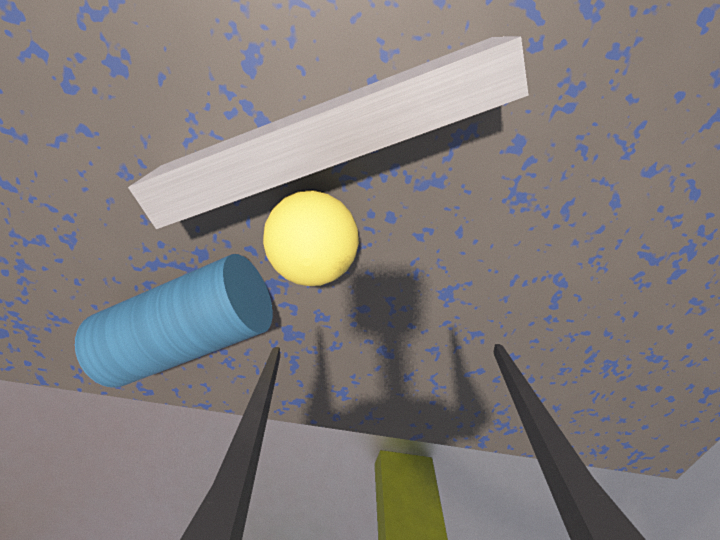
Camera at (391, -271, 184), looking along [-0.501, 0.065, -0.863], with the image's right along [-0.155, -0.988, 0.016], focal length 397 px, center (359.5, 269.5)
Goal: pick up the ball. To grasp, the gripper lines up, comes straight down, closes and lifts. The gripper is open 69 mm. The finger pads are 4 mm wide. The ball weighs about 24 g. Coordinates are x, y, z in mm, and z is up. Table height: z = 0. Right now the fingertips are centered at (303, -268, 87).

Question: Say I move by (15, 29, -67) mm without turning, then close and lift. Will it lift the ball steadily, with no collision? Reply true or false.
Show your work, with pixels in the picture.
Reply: Open fingertips: (231, 234) and (384, 232)
Their height above the table: 20 mm
Way in: clear.
The fingers overlap it by 23 mm from their tips.
Width at the pads: 42 mm
Once gripped, the pads press on it head-on.
Weight: about 24 g
Center of mass: (311, 239), 2 mm horizontally from the middle of where it's gripped
The pads can hold that.
Answer: true
